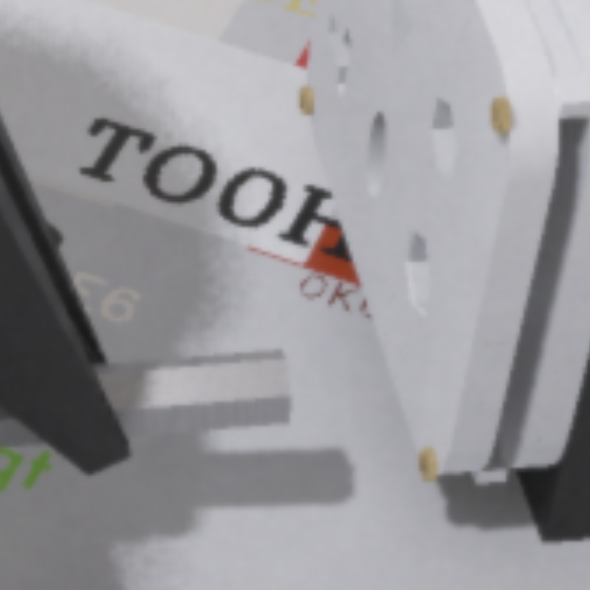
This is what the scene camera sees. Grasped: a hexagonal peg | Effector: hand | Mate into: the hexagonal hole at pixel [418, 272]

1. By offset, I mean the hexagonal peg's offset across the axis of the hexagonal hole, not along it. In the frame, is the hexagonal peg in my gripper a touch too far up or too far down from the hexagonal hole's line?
down

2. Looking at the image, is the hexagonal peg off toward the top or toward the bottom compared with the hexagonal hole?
It's off toward the bottom of the image.

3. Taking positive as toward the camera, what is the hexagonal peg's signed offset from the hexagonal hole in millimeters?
+3.3 mm

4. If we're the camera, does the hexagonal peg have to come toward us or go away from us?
away from us

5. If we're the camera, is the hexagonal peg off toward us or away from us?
toward us

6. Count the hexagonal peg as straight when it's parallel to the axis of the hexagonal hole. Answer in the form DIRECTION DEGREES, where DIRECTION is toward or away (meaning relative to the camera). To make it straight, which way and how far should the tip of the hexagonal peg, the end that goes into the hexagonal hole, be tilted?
away 8
